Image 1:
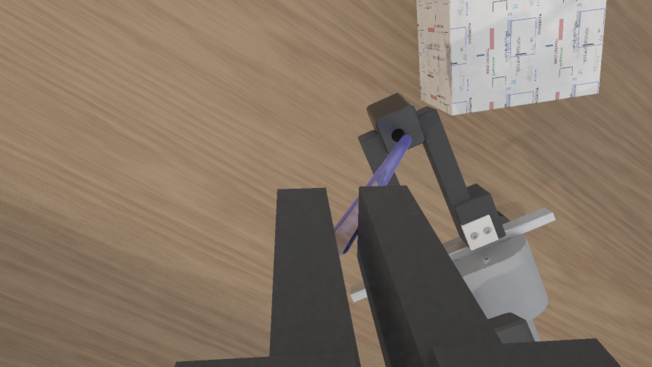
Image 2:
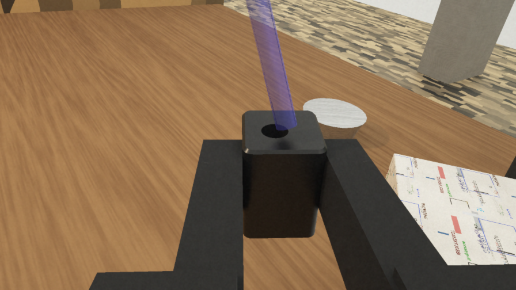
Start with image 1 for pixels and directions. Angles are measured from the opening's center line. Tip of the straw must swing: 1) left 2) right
1

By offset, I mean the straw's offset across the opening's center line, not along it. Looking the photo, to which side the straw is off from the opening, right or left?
Right

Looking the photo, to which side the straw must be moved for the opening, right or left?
Left

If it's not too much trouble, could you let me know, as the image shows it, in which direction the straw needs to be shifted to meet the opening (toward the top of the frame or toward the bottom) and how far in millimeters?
Toward the top of the frame, 1.8 mm

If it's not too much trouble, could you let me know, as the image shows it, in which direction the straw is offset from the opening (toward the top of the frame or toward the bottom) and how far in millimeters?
Toward the bottom of the frame, 1.8 mm

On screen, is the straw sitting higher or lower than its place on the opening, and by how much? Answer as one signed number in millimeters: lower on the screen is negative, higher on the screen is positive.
-1.8 mm

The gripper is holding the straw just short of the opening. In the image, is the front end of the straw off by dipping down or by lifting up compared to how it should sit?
down

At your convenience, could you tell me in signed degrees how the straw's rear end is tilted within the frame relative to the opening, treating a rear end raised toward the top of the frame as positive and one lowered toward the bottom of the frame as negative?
+8°

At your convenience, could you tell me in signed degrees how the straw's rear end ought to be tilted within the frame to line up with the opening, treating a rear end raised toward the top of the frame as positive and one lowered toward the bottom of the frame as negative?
-8°
